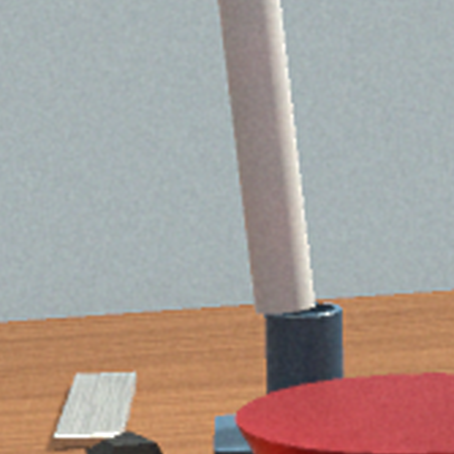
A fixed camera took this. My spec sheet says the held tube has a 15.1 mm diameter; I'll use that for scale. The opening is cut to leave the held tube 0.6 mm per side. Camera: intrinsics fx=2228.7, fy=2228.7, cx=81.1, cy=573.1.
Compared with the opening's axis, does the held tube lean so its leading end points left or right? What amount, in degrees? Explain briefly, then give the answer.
Leading end at [285, 309]
50 mm back along its center line: [261, 109]
If it were straight, that would be at [278, 108]
The difference has a component of 17.5 px left
At about 4.06 px/mm, that's 17.5 / 4.06 = 4.3 mm
Its rear end leans asin(4.3 / 50) = 5° that way, so its leading end points right
=> right, 5°
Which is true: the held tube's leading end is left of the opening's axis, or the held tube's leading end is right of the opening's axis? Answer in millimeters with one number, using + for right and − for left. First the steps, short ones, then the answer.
Leading end at [285, 309], opening at [303, 308]
Gap along the axis ≈ 0.9 mm
Pushed straight in, it lands at [285, 312]
Its miss has a component of 18.1 px left
Scale that way ≈ 3.96 px/mm
Offset = 18.1 / 3.96 = 4.6 mm
=> -4.6
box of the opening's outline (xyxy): [271, 303, 335, 314]
